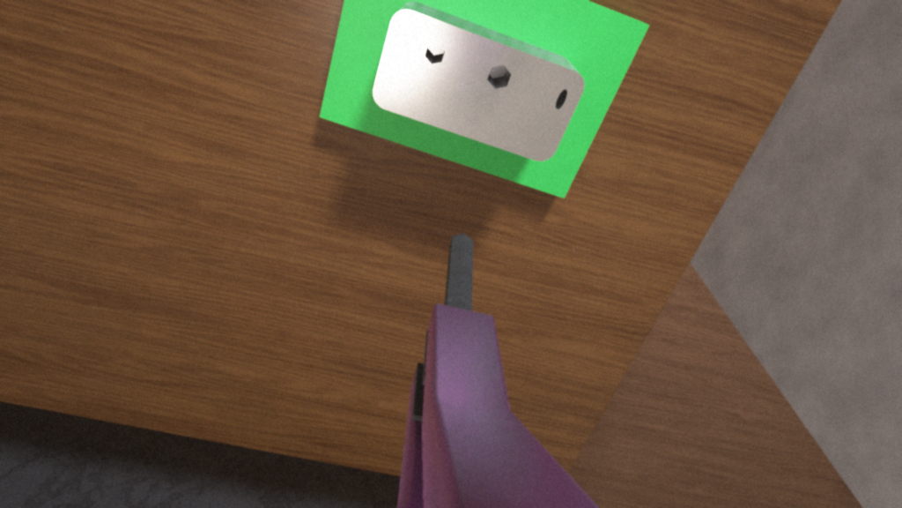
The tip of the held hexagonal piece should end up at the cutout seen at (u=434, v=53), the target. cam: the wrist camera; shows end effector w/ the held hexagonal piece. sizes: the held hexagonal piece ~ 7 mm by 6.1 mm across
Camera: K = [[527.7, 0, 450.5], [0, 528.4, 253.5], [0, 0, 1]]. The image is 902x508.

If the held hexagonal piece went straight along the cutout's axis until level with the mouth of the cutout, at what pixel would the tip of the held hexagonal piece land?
(462, 143)

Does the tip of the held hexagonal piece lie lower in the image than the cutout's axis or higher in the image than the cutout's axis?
Lower

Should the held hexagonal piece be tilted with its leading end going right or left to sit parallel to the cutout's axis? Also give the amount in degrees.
Left, 1°

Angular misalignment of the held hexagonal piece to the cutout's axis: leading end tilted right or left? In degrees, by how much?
Right, 1°

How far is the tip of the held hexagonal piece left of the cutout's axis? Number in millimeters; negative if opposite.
-11.3

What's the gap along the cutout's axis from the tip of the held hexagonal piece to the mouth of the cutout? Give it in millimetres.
Can't tell exactly when looking along the axis: roughly 72 to 95 mm. A look from the side would help.

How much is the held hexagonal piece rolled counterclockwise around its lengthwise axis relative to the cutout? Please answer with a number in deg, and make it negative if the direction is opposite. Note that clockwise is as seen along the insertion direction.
4

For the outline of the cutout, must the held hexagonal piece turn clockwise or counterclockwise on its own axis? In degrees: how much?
Clockwise, 4°

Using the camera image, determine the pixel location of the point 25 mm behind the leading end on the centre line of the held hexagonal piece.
(458, 298)

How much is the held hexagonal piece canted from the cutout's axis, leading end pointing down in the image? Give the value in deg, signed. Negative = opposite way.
-4

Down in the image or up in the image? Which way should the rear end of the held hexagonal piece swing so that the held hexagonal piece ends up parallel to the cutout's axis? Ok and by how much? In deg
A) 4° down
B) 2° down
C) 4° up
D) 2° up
C

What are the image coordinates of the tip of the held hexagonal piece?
(461, 242)

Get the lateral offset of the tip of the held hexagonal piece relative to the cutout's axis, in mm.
37.8 mm
